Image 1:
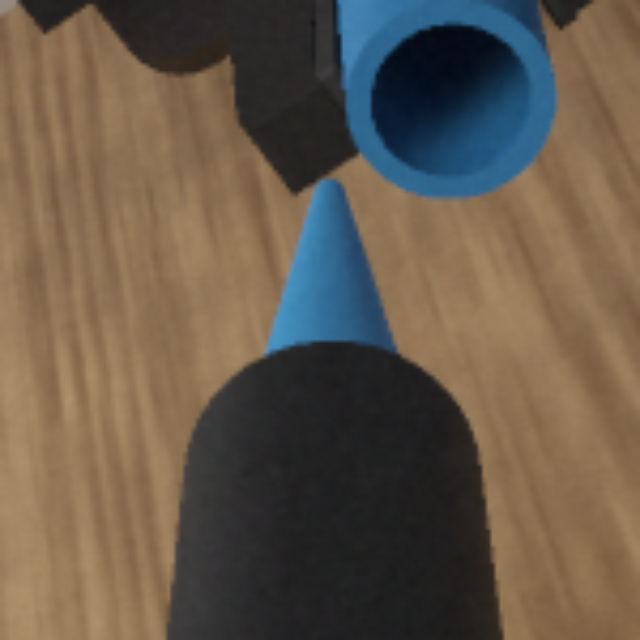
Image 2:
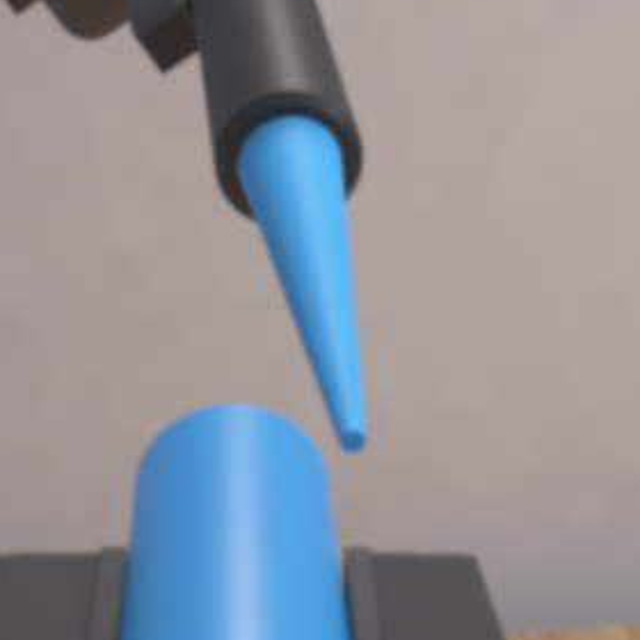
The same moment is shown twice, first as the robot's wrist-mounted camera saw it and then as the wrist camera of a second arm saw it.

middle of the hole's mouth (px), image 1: (451, 101)
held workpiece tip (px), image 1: (329, 194)
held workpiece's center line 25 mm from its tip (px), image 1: (331, 315)
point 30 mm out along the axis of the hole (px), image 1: (480, 298)
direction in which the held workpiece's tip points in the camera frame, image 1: [-0.03, -0.45, 0.89]
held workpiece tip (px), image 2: (352, 441)
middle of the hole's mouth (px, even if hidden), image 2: (231, 491)
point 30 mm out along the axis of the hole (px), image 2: (229, 331)
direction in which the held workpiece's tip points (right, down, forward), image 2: [0.09, 0.55, -0.83]
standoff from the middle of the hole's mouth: 5.5 mm
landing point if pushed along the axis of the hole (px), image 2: (358, 475)
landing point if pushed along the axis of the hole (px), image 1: (327, 160)
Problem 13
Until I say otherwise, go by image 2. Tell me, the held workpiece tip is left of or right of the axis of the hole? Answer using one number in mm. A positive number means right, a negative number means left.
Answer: 9.3
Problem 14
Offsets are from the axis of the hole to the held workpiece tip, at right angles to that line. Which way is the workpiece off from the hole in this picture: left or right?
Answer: right
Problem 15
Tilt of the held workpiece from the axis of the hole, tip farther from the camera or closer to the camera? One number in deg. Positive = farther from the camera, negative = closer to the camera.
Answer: 7
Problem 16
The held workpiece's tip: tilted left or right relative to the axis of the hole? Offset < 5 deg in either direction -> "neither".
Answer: neither
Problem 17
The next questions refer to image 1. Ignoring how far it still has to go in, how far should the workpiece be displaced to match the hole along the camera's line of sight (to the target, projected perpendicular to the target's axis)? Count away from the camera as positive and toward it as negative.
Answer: -3.3 mm
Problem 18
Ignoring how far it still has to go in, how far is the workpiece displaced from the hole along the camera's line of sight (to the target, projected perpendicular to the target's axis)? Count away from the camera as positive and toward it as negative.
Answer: +3.3 mm
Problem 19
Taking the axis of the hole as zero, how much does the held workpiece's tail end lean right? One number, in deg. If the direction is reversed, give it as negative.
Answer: 0
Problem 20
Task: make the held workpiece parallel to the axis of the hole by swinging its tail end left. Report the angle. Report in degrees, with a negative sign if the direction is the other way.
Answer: 0
